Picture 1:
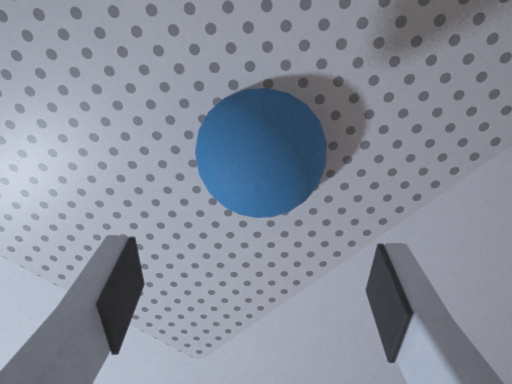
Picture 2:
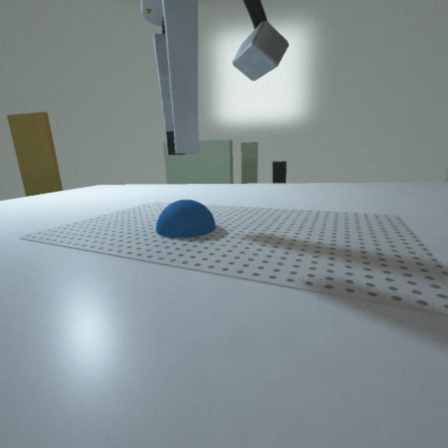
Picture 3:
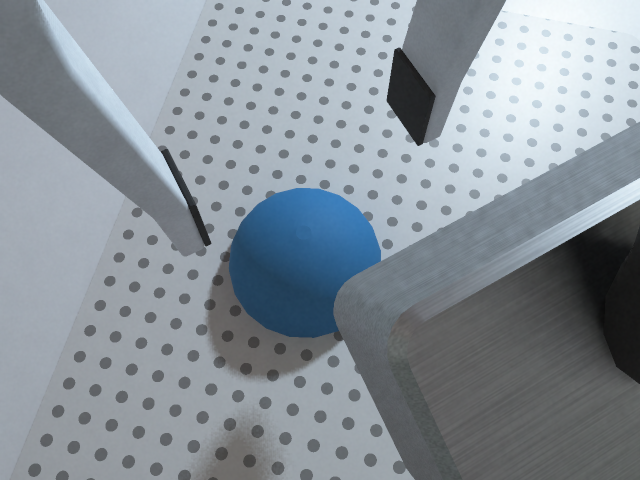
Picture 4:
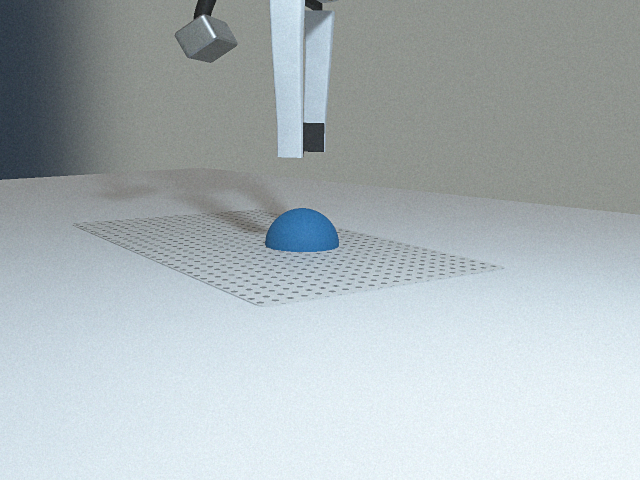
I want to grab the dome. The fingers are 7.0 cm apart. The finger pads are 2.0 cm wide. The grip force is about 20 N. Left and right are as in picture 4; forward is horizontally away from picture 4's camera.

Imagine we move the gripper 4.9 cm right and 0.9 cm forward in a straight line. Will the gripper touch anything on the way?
No
